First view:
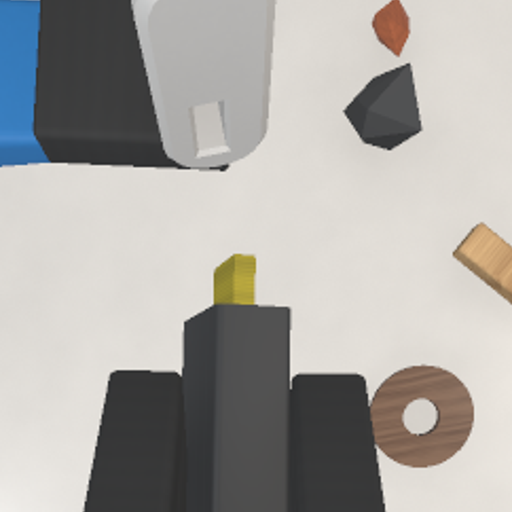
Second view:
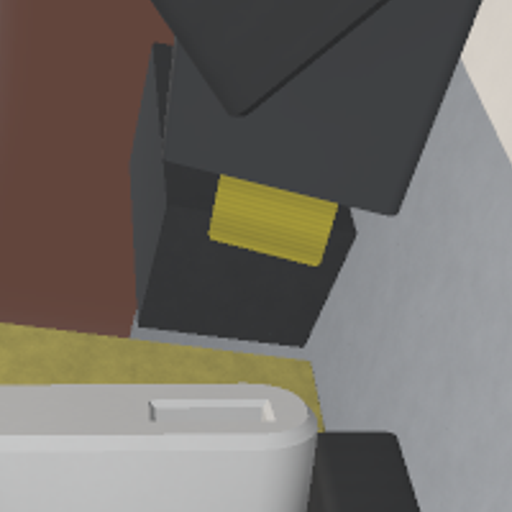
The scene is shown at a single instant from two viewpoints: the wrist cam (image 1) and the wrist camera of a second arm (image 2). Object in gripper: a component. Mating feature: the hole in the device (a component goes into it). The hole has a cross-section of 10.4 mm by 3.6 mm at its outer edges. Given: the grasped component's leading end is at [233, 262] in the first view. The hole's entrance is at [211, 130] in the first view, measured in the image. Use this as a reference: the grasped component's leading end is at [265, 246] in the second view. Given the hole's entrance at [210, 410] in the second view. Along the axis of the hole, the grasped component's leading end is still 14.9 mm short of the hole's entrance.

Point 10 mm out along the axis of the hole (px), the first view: [226, 212]
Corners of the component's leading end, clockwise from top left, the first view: [214, 268], [234, 253], [254, 255], [233, 270]
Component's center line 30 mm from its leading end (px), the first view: [229, 497]
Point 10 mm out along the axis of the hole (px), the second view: [216, 304]
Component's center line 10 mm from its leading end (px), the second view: [297, 119]
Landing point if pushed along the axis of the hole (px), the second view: [251, 409]
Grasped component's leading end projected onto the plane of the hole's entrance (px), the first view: [212, 146]
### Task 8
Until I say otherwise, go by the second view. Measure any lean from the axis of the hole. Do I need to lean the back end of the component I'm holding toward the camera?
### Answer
No.
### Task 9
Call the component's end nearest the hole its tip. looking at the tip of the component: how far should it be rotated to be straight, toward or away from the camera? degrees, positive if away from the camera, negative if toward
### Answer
-11°
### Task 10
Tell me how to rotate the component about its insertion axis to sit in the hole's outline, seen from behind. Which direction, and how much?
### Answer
Counterclockwise, 17 degrees
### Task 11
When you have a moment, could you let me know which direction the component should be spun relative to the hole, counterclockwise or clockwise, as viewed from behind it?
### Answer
Counterclockwise
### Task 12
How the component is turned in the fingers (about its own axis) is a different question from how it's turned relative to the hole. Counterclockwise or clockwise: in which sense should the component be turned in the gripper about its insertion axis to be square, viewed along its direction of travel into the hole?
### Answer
Counterclockwise
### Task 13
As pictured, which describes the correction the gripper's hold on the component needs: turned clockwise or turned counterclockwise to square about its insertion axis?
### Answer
It needs to be turned counterclockwise.
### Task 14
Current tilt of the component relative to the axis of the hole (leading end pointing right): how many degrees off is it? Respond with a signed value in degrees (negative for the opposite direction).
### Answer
-9
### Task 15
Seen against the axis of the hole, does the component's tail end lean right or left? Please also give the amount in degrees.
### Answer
Right, 9°
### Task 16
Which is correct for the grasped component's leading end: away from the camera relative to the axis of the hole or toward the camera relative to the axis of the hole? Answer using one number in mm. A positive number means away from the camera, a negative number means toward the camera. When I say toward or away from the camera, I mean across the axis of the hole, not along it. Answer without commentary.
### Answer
1
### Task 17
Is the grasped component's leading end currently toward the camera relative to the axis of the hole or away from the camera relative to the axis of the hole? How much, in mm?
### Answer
Away, 1 mm
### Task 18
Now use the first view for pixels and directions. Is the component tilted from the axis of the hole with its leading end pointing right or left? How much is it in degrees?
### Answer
Right, 12°
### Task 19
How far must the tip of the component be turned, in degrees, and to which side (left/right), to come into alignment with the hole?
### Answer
12 degrees, left
